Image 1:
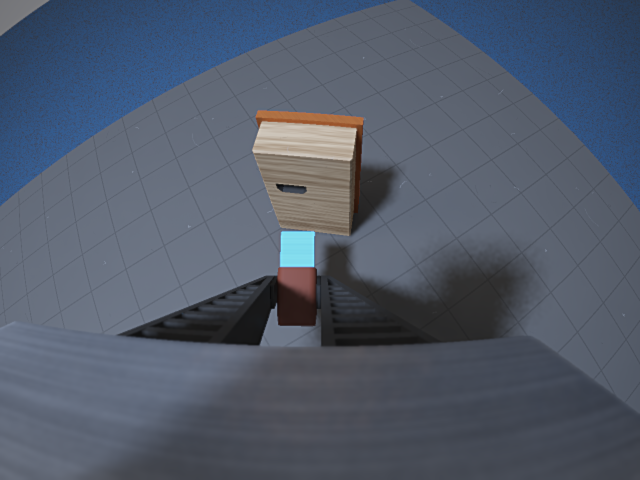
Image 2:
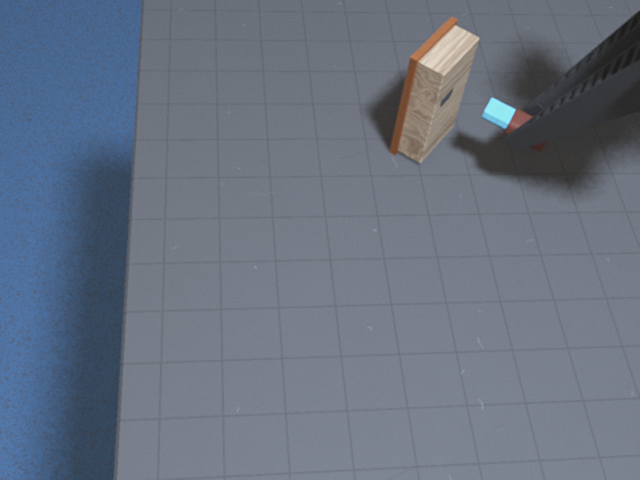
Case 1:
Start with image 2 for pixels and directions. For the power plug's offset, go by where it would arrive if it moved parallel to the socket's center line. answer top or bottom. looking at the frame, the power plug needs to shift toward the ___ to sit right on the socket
bottom
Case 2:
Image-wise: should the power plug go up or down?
Down
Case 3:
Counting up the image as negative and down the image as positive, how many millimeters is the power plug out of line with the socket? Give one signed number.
-6.2 mm
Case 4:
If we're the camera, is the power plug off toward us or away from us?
away from us
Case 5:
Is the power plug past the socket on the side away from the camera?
Yes
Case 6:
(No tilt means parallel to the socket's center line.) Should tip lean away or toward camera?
away
